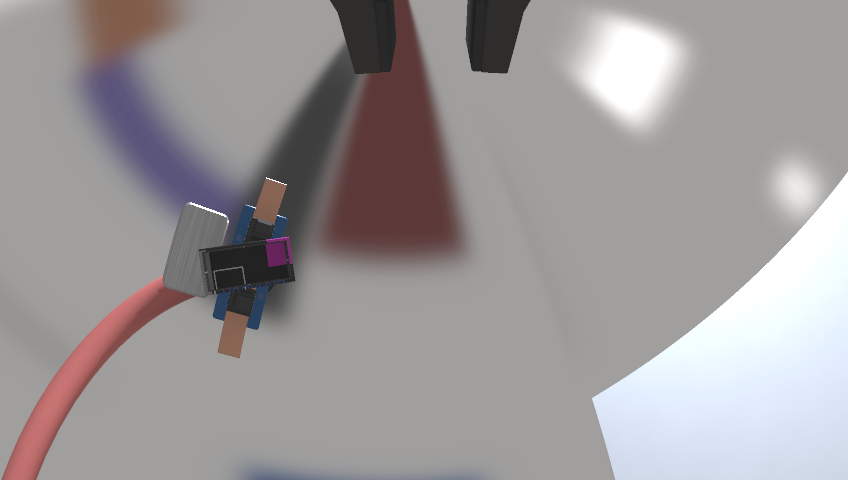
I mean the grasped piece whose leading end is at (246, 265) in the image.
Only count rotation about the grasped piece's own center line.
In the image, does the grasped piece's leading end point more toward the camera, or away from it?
Toward

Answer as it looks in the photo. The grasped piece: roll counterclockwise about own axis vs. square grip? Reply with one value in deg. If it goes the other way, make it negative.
25

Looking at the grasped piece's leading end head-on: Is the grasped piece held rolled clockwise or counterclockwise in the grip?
Counterclockwise
